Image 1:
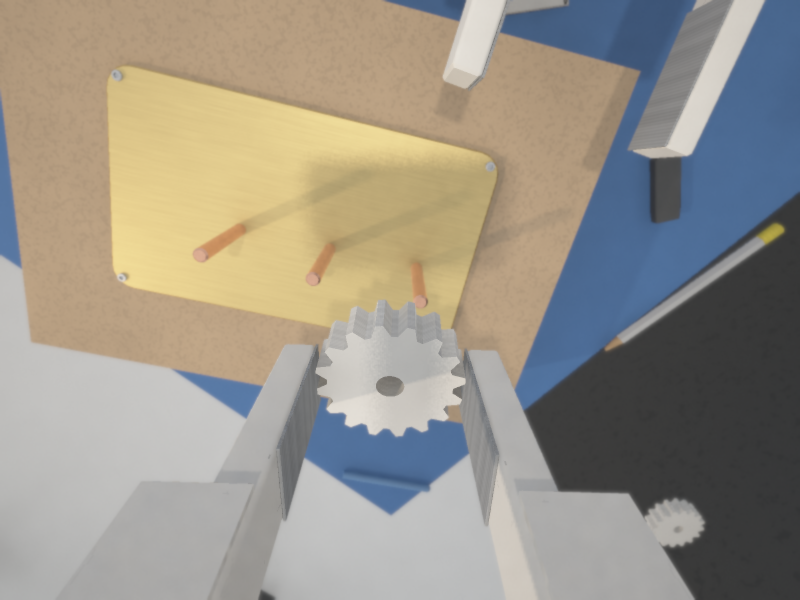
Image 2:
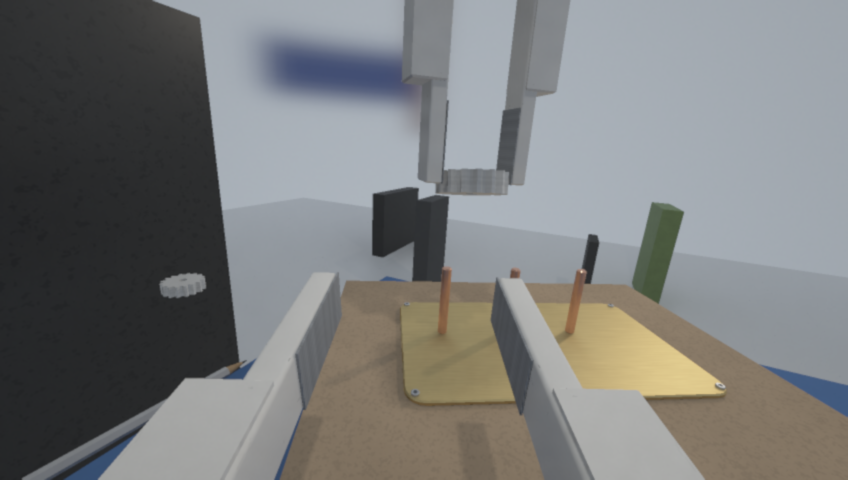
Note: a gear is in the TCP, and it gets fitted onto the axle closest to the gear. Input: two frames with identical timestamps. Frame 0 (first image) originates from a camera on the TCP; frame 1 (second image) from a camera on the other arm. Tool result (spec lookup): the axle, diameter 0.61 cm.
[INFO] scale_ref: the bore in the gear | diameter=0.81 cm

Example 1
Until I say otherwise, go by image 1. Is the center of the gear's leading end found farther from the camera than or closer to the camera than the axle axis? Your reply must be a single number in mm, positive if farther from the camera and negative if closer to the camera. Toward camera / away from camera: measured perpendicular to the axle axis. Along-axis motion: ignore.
-1.7
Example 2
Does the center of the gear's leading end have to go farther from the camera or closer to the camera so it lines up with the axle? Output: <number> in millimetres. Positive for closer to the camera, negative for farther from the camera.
-1.7
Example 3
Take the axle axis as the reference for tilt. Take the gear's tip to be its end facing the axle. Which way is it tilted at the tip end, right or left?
right
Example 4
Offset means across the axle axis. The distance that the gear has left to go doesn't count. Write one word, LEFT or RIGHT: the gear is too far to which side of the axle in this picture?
LEFT
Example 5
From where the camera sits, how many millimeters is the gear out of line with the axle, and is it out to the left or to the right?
11.1 mm, to the left
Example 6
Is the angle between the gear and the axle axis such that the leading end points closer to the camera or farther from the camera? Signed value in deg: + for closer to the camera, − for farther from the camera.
10
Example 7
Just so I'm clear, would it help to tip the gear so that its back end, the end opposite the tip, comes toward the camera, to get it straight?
Yes
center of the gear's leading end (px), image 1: [391, 357]
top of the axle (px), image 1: [420, 302]
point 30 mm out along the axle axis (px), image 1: [424, 336]
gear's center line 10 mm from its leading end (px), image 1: [390, 380]
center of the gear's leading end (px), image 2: [471, 194]
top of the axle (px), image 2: [447, 267]
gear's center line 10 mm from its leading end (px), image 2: [471, 177]
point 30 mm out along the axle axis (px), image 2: [450, 221]
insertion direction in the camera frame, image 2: [-0.06, 0.96, 0.27]
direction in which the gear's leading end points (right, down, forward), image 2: [-0.02, 1.00, 0.10]
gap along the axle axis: 46.6 mm
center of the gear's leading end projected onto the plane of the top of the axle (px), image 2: [464, 267]
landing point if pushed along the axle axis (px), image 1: [393, 300]
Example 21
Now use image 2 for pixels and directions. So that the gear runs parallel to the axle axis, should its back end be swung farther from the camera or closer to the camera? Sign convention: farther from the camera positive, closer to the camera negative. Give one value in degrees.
-10
